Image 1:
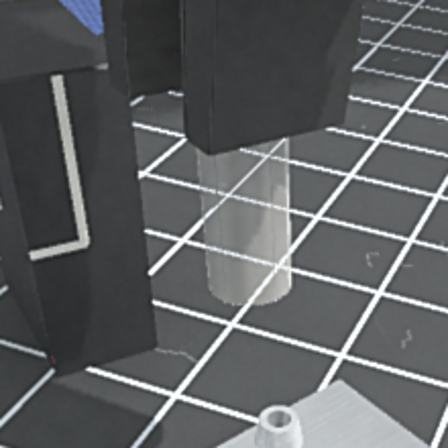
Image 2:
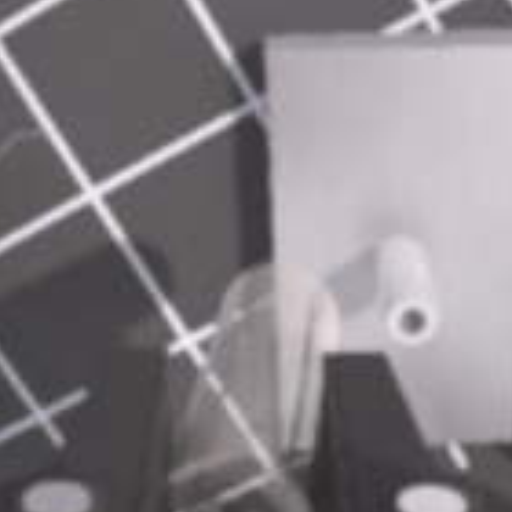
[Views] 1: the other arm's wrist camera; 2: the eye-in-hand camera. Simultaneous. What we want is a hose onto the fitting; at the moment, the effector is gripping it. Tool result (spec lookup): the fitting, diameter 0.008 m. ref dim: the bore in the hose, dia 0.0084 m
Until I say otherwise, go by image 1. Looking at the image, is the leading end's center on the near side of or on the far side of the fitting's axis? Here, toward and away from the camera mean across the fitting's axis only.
Far side
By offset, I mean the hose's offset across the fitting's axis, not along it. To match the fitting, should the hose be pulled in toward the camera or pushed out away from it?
Pulled in
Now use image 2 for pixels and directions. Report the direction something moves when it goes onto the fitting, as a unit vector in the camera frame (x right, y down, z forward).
[0.03, -0.41, 0.91]
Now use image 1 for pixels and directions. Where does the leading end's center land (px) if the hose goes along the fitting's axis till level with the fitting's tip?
(251, 348)
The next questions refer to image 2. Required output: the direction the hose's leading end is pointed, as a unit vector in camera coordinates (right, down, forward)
[0.14, -0.38, 0.91]
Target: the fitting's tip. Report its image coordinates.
(412, 321)
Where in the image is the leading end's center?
(280, 316)
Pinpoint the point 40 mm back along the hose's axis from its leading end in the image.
(238, 500)
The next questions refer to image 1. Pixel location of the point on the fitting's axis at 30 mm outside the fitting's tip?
(281, 258)
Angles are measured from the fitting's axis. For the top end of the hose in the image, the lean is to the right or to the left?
left
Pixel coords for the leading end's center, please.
(250, 286)
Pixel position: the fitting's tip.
(278, 418)
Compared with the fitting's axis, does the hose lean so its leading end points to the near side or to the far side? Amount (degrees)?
Near side, 6°
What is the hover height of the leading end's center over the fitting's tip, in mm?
13 mm
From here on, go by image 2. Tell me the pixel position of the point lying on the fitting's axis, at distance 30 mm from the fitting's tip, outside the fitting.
(442, 442)
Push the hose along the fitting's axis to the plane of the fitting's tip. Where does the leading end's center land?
(278, 271)
